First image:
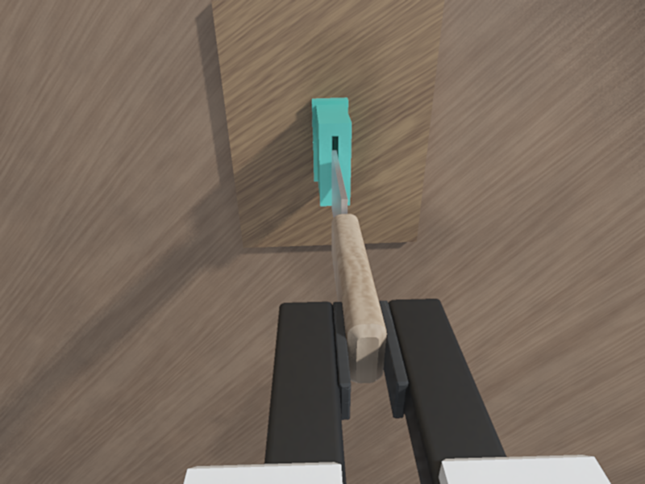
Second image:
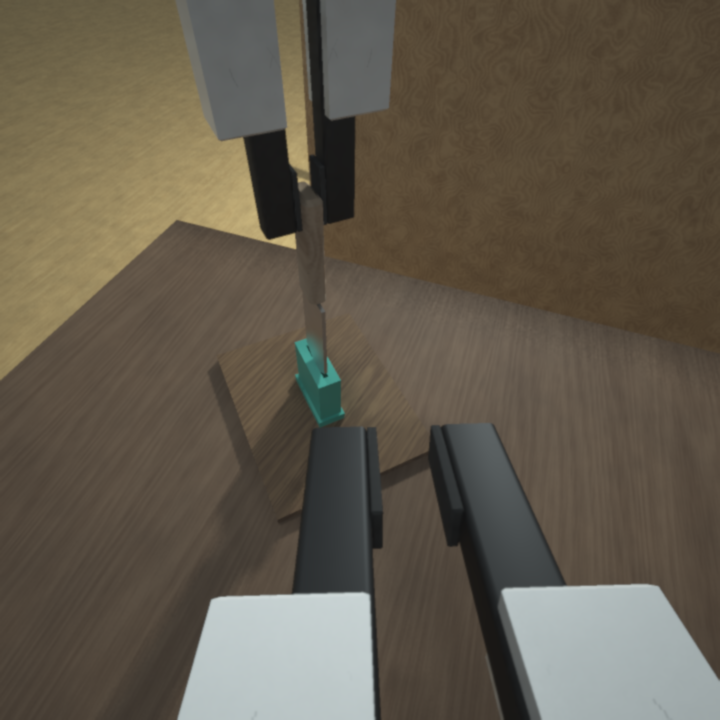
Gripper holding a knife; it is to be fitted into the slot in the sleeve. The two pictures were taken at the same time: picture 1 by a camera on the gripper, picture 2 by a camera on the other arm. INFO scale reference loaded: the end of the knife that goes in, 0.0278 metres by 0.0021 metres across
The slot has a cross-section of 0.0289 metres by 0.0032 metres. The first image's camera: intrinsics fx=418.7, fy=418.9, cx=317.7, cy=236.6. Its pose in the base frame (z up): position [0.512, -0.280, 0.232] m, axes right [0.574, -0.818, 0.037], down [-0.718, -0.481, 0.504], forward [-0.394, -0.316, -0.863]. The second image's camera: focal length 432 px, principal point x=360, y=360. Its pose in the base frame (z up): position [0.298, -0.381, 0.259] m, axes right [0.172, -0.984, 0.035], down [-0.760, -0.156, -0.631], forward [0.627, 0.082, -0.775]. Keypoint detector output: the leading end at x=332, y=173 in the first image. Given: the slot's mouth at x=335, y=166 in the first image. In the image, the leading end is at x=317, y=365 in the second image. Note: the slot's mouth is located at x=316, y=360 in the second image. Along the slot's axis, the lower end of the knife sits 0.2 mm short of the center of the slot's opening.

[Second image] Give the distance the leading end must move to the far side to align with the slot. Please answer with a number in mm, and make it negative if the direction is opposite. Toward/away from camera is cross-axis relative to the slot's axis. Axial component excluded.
3.6
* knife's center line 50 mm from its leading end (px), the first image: x=342, y=224
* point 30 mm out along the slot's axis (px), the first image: x=340, y=193
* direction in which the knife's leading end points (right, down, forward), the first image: [-0.04, -0.50, 0.86]
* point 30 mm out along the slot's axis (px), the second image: x=314, y=327
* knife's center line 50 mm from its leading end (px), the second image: x=313, y=306
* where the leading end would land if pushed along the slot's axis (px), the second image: x=317, y=365
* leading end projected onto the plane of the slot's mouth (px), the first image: x=332, y=173
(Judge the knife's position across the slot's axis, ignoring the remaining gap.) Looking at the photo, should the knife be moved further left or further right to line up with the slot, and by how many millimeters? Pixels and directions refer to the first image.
Further right, 1.7 mm
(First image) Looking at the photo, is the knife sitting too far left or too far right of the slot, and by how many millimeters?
Too far left, 1.7 mm
